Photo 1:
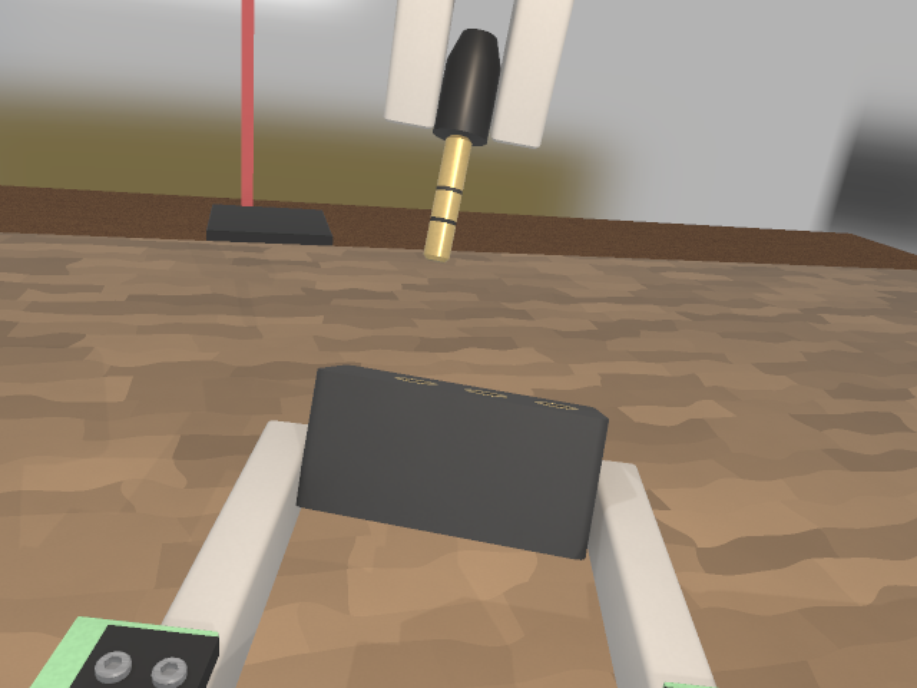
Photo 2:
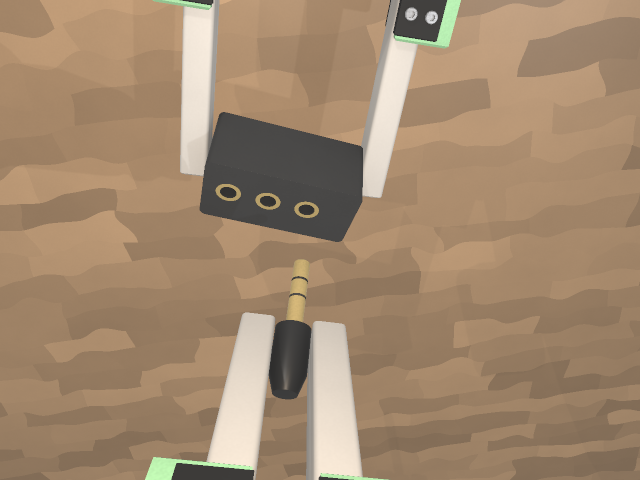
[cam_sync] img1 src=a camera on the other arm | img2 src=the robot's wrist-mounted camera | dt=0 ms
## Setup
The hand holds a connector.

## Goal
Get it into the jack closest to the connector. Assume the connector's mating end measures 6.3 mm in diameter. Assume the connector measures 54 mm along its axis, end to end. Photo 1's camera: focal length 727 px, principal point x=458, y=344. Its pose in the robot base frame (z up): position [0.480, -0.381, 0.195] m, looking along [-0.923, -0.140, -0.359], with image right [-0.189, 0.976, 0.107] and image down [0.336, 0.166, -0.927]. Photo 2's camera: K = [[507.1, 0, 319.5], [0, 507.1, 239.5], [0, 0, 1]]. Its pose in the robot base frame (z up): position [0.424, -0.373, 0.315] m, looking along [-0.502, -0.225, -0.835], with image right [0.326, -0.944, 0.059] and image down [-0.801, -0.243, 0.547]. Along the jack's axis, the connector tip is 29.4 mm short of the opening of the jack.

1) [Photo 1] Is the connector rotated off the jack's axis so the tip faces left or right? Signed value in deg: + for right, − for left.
-2

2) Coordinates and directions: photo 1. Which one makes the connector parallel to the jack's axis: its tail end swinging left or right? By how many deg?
Left, 2°

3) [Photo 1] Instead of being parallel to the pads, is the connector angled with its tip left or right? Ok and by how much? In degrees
Left, 2°

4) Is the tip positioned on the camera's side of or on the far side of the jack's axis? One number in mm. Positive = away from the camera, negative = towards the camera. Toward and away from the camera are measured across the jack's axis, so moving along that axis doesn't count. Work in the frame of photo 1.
-2

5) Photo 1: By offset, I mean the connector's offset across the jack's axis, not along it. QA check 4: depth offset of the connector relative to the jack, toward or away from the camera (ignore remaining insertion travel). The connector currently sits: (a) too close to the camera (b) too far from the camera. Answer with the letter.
a

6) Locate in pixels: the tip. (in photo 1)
x=435, y=260

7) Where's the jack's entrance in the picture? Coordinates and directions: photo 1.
x=416, y=381

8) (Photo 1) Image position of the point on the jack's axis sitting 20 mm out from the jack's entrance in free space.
x=429, y=300

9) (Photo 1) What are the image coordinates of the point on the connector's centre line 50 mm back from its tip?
x=476, y=54

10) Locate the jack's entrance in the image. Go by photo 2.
x=306, y=209

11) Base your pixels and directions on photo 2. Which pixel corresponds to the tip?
x=302, y=262

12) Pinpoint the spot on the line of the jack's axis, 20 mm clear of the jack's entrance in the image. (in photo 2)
x=302, y=246

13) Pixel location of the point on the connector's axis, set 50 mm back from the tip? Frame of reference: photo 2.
x=286, y=381

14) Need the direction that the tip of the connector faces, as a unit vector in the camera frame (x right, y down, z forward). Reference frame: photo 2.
[0.09, -0.78, 0.62]

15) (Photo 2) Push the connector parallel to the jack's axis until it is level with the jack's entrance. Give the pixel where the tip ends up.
x=307, y=206

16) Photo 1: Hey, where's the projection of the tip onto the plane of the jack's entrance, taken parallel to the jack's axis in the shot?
x=415, y=381
